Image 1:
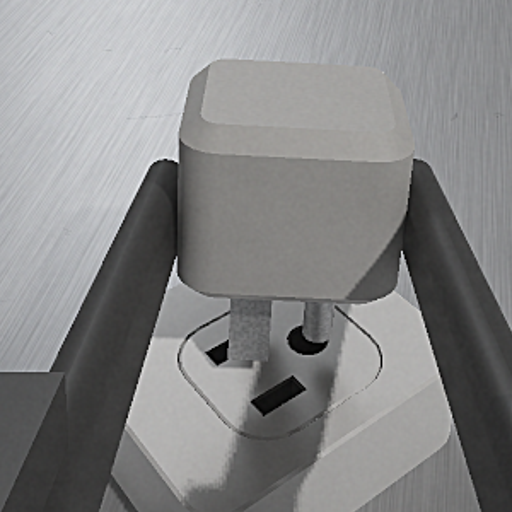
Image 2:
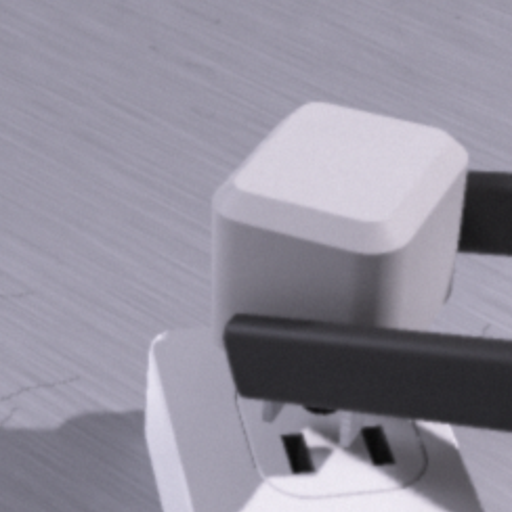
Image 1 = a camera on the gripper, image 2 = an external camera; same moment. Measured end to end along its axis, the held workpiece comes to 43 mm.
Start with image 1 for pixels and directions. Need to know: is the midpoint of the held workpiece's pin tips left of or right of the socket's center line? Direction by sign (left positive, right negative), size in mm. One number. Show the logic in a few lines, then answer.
Tip at [280, 333], socket at [279, 355]
Gap along the axis ≈ 3.9 mm
Pushed straight in, it lands at [281, 350]
Its miss has a component of 1.2 px right
Scale that way ≈ 6.07 px/mm
Offset = 1.2 / 6.07 = 0.2 mm
Final answer: -0.2
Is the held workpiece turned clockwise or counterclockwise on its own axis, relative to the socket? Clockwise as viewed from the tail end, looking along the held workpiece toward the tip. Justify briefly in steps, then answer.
Across its tip, its midline runs from [230, 331] to [330, 335]
Matched to the socket, that would run from [239, 352] to [319, 315]
So it's rolled about 38° clockwise
Final answer: Clockwise
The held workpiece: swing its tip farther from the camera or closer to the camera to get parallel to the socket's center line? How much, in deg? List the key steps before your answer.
Tip at [280, 333]
30 mm back along its center line: [292, 173]
If it were straight, that would be at [279, 185]
The difference has a component of 12.5 px farther from the camera
At about 4.0 px/mm, that's 12.5 / 4.0 = 3.1 mm
Its tail end leans asin(3.1 / 30) = 6° that way, so its tip points closer to the camera
Final answer: 6 deg farther
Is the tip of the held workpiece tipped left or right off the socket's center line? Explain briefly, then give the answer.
Tip at [280, 333]
30 mm back along its center line: [292, 173]
If it were straight, that would be at [279, 185]
The difference has a component of 12.4 px right
At about 6.71 px/mm, that's 12.4 / 6.71 = 1.8 mm
Its tail end leans asin(1.8 / 30) = 3° that way, so its tip points left
Final answer: Left
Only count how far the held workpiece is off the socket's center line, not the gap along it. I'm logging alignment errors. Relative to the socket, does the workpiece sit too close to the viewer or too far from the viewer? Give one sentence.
It sits too far from the viewer.
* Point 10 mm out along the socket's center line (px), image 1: [279, 310]
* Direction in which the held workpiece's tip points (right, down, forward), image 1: [-0.06, 0.91, 0.40]
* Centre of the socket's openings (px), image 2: [329, 426]
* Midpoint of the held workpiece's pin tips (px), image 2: [326, 405]
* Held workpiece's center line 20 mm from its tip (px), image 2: [333, 299]
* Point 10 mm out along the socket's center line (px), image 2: [338, 380]
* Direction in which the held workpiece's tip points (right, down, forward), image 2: [0.03, 0.74, 0.67]
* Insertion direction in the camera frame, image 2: [-0.03, 0.67, 0.75]
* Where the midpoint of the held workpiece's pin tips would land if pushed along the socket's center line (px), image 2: [323, 422]
